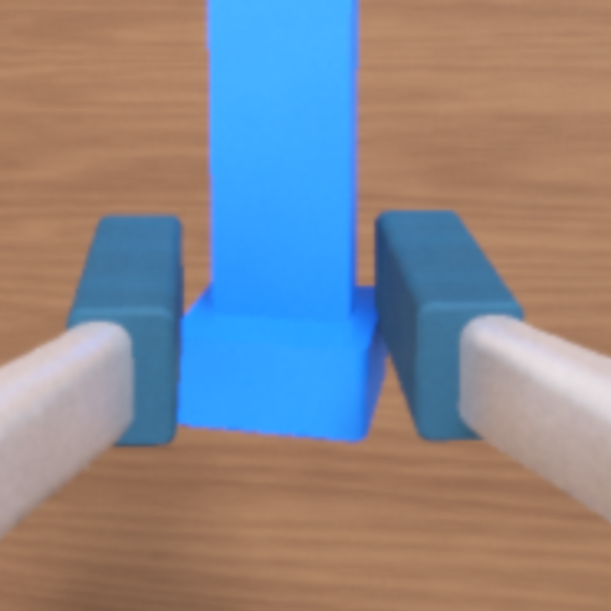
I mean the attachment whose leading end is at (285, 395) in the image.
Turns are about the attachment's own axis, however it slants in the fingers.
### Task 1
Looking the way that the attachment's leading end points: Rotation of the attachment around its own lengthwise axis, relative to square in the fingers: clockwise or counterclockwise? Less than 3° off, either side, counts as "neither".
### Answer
Clockwise
